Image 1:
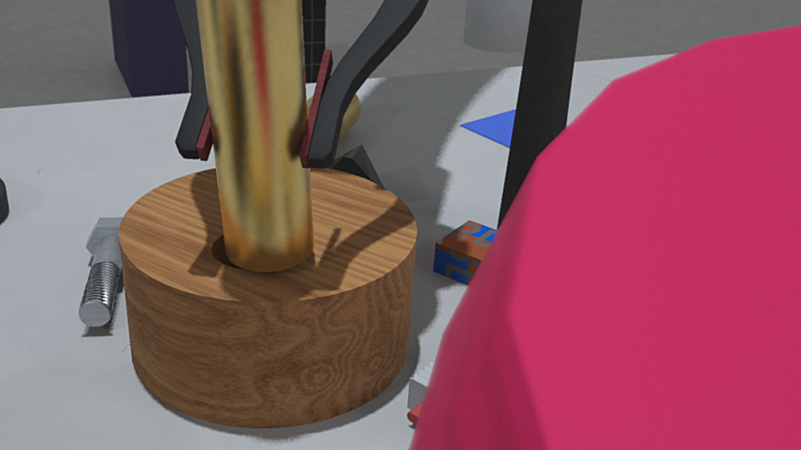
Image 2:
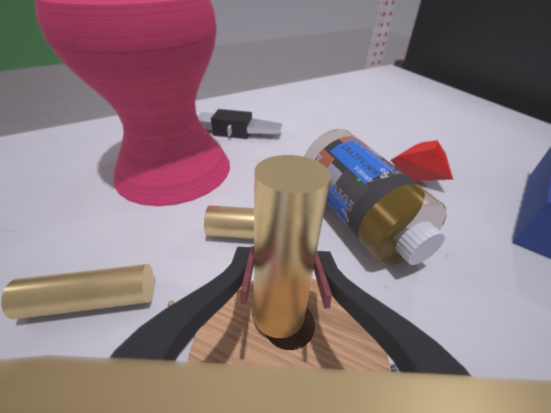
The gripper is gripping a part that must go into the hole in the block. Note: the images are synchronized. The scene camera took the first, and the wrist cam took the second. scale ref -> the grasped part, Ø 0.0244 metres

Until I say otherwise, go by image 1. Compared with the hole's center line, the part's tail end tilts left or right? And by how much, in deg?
Left, 3°
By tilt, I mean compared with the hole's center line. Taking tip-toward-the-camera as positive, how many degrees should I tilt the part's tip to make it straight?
5 degrees
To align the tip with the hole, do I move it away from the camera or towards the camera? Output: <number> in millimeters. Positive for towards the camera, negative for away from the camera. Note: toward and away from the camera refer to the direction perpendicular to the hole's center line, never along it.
-4.5
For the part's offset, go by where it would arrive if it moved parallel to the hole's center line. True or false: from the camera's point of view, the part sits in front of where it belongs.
True
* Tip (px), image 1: [270, 246]
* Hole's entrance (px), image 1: [256, 247]
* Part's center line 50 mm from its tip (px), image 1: [255, 79]
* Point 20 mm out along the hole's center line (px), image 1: [254, 183]
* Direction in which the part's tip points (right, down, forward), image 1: [-0.01, 0.84, 0.55]
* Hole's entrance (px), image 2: [289, 323]
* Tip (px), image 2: [279, 313]
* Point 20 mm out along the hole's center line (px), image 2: [291, 301]
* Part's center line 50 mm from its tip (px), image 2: [286, 235]
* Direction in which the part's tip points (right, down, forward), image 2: [-0.05, 0.80, 0.59]
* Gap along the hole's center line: 2.9 mm
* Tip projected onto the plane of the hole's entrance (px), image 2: [278, 316]
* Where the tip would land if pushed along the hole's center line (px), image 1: [270, 255]
